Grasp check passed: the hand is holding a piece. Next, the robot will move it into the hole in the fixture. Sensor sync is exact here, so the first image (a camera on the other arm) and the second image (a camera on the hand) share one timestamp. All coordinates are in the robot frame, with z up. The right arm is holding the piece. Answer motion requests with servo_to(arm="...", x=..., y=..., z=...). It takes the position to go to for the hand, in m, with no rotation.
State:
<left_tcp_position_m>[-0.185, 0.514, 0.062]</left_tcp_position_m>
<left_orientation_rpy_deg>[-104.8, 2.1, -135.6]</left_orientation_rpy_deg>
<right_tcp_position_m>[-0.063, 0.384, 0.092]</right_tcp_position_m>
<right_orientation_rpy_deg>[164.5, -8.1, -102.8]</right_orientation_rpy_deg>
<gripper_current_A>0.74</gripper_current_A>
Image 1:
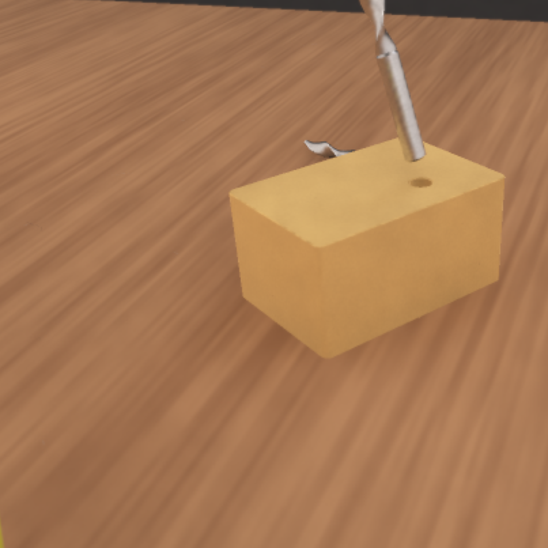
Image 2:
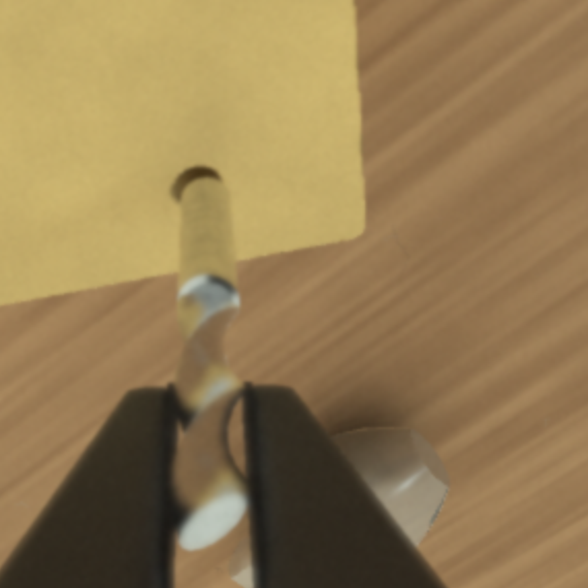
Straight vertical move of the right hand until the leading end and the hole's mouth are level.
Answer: servo_to(arm="right", x=-0.063, y=0.384, z=0.085)
